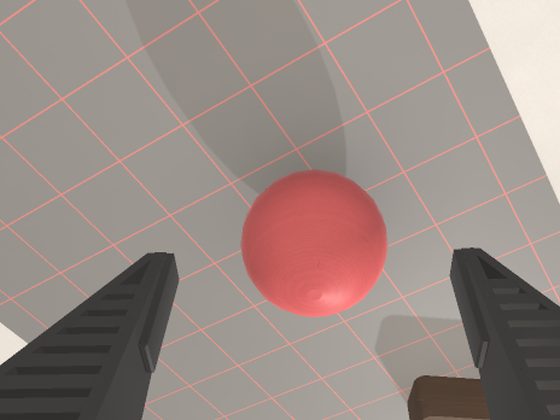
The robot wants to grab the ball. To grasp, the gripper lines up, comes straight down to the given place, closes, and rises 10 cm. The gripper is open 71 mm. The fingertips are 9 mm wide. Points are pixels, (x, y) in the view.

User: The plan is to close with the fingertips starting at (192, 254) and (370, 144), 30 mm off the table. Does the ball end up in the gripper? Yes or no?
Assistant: No
